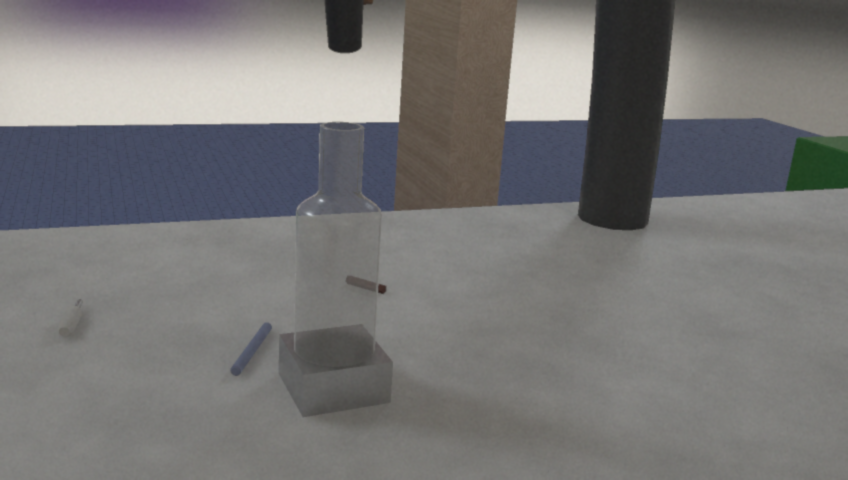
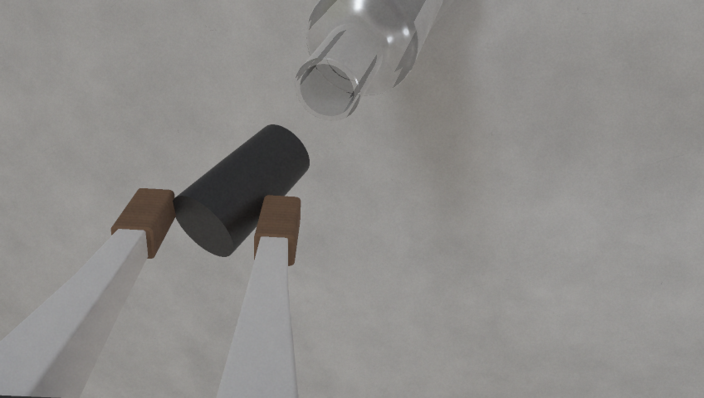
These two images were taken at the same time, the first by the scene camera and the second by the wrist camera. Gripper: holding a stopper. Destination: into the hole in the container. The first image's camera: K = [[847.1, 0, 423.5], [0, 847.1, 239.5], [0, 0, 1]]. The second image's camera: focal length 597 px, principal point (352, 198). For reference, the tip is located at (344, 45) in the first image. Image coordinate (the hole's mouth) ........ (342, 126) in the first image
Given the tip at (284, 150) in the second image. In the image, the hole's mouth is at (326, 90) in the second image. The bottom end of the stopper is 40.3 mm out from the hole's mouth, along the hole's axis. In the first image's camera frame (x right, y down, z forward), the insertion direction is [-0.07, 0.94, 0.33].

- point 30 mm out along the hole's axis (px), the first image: (344, 66)
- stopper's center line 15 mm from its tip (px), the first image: (344, 17)
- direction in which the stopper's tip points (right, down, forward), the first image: [-0.04, 0.78, 0.63]
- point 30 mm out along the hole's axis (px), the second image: (296, 132)
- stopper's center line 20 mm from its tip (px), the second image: (238, 193)
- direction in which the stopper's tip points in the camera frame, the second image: [0.53, -0.61, 0.59]
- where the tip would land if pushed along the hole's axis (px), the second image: (327, 90)
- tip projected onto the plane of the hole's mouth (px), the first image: (342, 125)
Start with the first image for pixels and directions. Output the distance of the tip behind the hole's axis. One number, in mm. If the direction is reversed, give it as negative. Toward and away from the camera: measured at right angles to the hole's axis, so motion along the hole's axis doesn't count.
0
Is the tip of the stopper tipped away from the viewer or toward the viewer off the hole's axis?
away
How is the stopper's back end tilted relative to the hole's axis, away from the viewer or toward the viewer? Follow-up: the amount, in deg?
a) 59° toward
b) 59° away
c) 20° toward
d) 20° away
c
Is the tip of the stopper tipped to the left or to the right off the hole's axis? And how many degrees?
3° right
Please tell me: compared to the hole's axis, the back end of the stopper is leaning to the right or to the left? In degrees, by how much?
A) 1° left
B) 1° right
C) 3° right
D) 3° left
D
